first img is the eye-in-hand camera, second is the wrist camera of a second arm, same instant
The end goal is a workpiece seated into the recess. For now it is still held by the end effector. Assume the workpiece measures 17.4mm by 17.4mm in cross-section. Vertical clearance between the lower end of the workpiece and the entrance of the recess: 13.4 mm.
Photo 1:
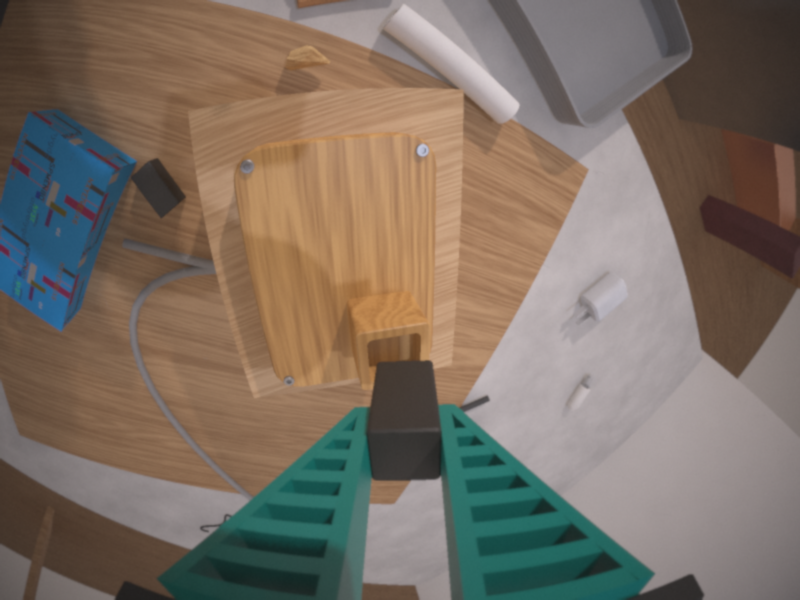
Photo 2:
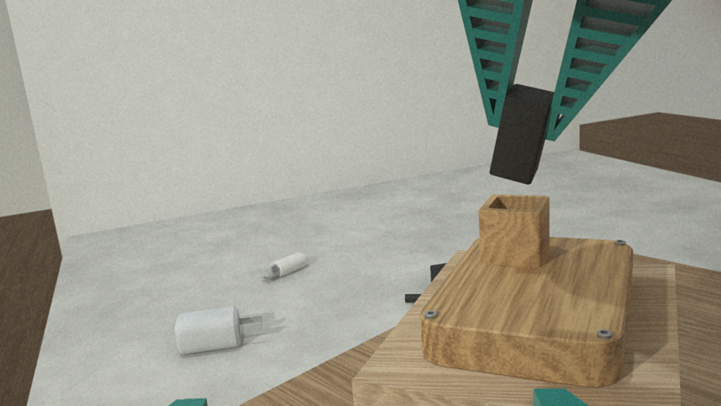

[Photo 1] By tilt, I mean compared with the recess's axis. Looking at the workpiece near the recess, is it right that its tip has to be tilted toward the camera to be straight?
Yes

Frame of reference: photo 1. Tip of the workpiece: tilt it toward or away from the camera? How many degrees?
Toward, 15°

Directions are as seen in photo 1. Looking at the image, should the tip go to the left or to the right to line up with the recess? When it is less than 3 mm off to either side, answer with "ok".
ok

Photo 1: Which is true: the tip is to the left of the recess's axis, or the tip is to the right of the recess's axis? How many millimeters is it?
0 mm

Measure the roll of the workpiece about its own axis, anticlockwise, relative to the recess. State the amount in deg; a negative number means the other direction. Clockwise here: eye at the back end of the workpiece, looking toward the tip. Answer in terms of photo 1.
0

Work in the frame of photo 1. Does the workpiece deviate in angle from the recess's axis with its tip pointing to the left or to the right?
right
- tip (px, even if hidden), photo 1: [405, 384]
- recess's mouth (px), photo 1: [395, 358]
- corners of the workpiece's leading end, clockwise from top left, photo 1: [378, 362], [431, 360], [431, 404], [381, 405]
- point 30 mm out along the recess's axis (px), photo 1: [420, 421]
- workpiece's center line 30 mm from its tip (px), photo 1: [405, 446]
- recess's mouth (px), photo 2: [514, 202]
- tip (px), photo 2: [513, 171]
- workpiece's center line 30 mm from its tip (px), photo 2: [529, 104]
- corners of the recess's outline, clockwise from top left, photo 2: [497, 196], [540, 197], [533, 209], [487, 208]
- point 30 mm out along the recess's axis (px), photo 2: [512, 132]
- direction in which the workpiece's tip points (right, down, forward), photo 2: [-0.08, 0.85, 0.52]
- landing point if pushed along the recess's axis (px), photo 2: [514, 202]
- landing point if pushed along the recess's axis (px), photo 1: [395, 358]
